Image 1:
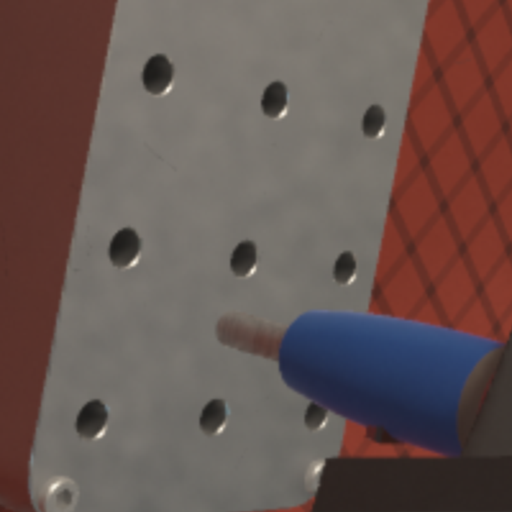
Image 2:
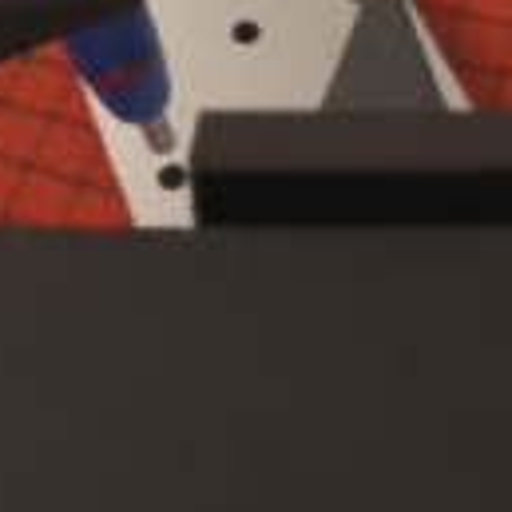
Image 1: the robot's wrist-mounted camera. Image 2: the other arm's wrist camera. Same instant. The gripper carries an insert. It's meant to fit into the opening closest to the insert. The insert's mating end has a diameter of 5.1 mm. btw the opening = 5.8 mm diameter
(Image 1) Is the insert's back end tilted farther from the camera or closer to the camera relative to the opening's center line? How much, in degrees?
closer, 6°
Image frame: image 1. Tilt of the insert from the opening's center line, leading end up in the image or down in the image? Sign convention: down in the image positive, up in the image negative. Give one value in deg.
0
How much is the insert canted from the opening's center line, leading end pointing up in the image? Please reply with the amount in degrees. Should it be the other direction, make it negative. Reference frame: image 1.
0
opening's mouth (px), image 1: (125, 248)
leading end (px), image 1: (229, 328)
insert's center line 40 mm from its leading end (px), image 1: (443, 390)
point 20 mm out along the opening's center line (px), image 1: (224, 275)
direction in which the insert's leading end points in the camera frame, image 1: [-0.77, -0.15, 0.62]
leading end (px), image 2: (163, 143)
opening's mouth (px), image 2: (172, 176)
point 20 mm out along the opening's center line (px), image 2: (155, 121)
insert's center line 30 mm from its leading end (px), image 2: (116, 50)
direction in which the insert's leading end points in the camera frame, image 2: [0.12, 0.62, 0.77]
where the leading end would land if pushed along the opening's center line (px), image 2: (182, 205)
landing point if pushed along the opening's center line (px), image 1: (115, 293)
